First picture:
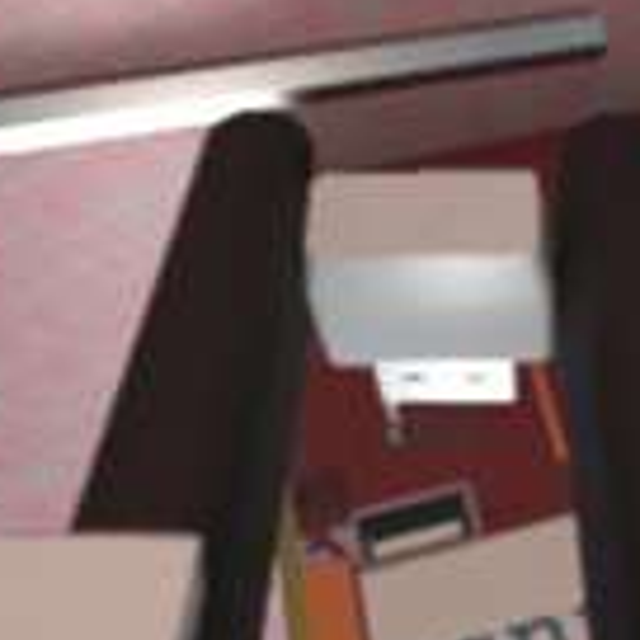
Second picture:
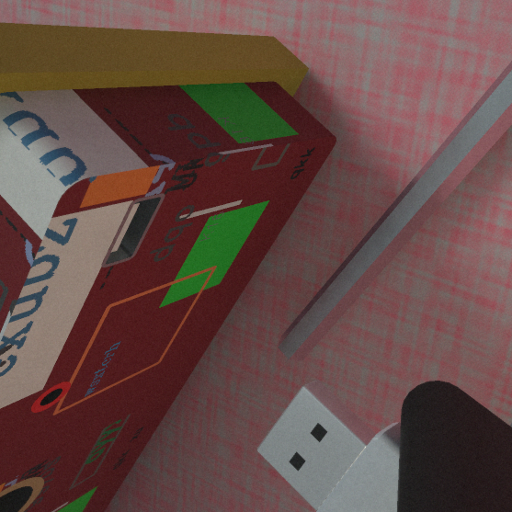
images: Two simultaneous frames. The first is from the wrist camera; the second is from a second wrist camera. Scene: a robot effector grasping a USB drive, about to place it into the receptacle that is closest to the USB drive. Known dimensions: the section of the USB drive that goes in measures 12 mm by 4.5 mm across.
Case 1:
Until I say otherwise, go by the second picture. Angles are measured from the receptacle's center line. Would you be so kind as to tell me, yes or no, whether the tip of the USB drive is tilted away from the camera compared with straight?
Yes

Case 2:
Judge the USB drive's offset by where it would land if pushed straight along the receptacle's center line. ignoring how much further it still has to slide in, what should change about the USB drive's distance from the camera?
make it closer

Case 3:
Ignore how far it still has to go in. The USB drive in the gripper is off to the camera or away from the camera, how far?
Away from the camera, 2.6 mm.

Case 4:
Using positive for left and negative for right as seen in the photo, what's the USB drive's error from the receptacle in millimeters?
+2.1 mm

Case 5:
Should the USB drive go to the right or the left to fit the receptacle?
It should go to the right.
